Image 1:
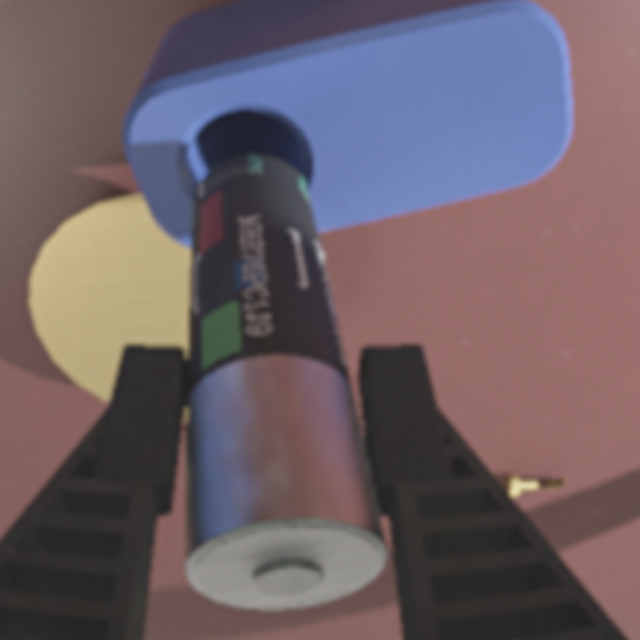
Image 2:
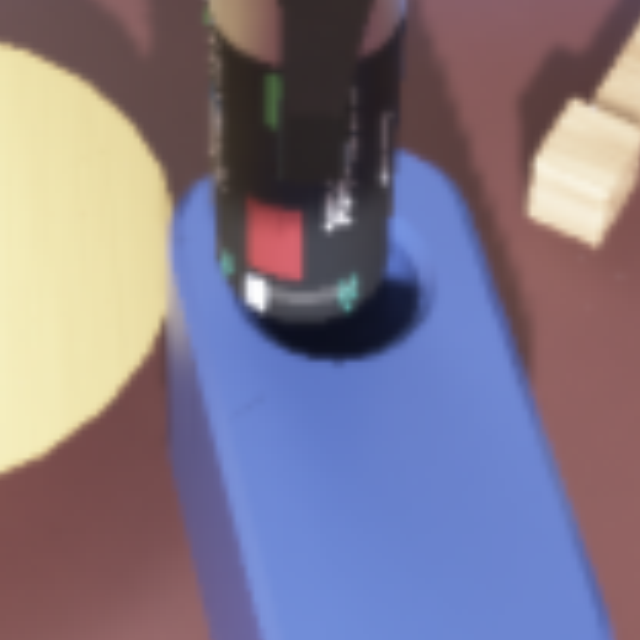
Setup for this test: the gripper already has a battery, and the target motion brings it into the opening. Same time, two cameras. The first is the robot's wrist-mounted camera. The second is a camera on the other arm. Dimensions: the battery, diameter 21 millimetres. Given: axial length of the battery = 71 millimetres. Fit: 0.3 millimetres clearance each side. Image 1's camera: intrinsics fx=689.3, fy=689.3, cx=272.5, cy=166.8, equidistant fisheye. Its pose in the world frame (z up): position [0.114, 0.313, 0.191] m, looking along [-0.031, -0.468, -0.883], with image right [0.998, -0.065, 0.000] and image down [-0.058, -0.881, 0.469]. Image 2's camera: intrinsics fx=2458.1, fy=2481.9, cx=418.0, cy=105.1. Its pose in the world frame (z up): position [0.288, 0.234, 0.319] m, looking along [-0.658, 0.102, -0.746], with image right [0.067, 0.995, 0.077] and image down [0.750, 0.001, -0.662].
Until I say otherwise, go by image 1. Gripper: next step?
Tilt the battery's tail end 4° left, pivoting on its tip. Move the battery 2 mm left and 4 mm toward the camera. Then push it straight in.
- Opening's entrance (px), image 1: (245, 166)
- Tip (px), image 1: (251, 205)
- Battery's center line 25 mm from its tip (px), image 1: (259, 296)
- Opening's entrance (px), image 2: (333, 276)
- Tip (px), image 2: (302, 247)
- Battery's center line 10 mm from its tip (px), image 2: (303, 199)
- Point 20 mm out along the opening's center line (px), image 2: (342, 170)
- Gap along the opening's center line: 7 mm
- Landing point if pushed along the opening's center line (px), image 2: (300, 283)
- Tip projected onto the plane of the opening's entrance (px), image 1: (252, 185)

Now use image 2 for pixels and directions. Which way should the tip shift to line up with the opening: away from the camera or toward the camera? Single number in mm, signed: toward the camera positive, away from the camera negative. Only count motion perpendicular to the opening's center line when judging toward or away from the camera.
-1

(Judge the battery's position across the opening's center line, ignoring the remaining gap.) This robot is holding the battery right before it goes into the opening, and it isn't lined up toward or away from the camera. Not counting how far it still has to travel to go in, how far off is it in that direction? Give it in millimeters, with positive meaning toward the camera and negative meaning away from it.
+1 mm
